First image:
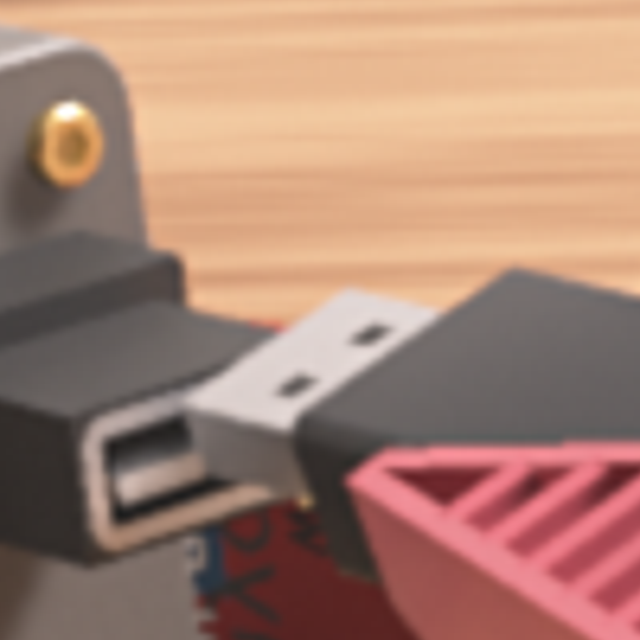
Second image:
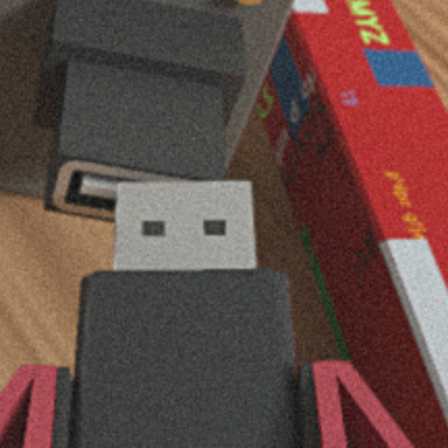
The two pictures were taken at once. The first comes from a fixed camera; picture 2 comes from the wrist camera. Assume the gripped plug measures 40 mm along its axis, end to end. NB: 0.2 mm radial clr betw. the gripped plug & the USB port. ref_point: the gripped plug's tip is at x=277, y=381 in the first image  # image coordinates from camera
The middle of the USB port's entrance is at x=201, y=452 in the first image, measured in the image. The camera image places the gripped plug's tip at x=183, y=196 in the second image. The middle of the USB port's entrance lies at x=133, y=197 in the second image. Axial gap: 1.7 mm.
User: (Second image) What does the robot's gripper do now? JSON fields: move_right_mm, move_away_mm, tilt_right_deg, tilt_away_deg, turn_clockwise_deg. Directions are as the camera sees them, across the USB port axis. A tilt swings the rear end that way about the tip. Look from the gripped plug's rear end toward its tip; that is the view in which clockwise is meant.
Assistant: {"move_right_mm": -4.6, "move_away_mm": 2.0, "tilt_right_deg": 0, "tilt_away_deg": 0, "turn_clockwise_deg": 15}
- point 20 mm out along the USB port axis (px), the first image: x=452, y=518
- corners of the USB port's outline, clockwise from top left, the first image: x=98, y=438, x=290, y=374, x=301, y=465, x=110, y=531
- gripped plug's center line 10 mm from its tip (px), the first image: x=401, y=412
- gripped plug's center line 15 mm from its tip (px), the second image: x=184, y=330
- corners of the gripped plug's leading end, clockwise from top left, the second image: x=116, y=180, x=250, y=178, x=249, y=211, x=118, y=213
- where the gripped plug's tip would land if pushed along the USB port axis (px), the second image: x=183, y=183
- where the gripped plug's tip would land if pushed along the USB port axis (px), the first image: x=256, y=375

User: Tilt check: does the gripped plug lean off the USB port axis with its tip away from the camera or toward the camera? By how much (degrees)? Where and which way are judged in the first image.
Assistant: 0°
